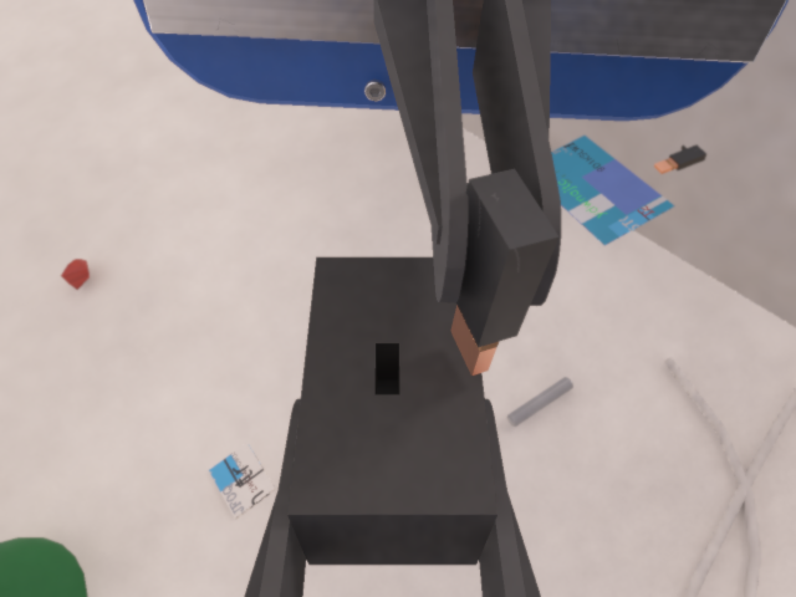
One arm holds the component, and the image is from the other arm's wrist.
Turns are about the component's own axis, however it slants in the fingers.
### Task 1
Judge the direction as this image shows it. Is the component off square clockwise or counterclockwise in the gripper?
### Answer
counterclockwise

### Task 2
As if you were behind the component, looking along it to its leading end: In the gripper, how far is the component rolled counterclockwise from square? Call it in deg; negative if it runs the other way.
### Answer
21

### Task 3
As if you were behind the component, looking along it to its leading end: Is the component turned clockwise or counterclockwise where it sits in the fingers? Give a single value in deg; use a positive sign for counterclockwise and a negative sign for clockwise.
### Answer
21

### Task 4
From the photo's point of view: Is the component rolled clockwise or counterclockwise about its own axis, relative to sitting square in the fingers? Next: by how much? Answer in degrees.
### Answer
counterclockwise, 21 deg
